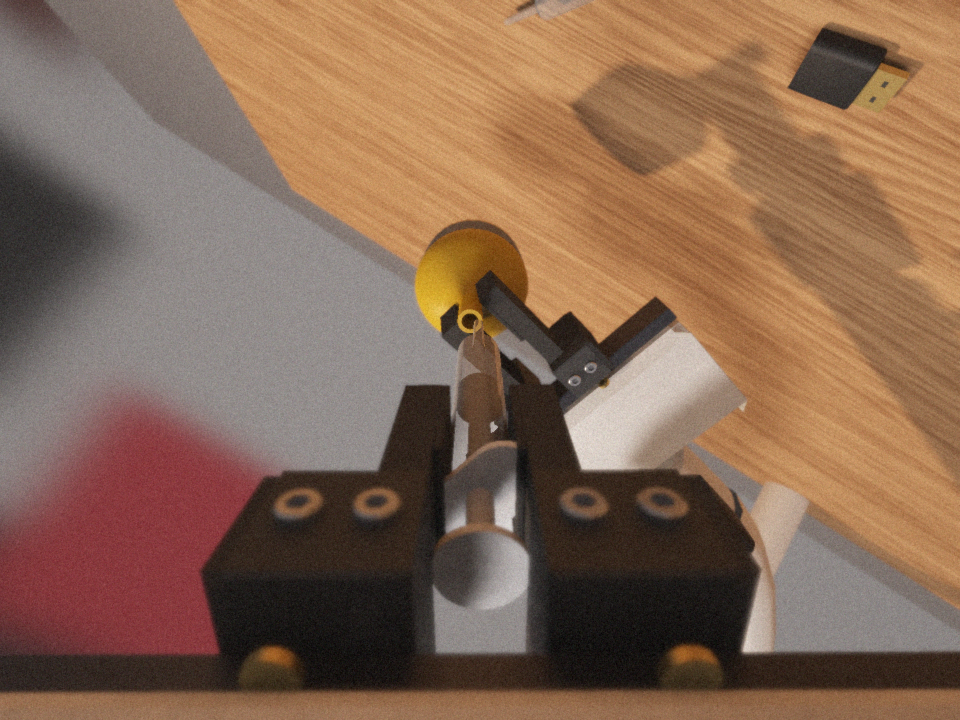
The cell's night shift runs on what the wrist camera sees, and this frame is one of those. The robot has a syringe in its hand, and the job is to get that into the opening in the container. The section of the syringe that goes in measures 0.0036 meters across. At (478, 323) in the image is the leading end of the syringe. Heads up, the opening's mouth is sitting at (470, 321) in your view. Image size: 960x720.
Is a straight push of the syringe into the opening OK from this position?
No. Shift the syringe 2.8 mm left and 6.5 mm away from the camera. Then guide it straight in.
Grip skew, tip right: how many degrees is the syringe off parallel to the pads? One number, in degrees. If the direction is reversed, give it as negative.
0
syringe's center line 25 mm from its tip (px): (478, 353)
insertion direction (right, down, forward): [0.00, -0.37, 0.93]
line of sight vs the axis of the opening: 18°
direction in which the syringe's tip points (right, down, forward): [0.00, -0.38, 0.93]
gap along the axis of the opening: 22.1 mm
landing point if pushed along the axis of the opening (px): (478, 303)
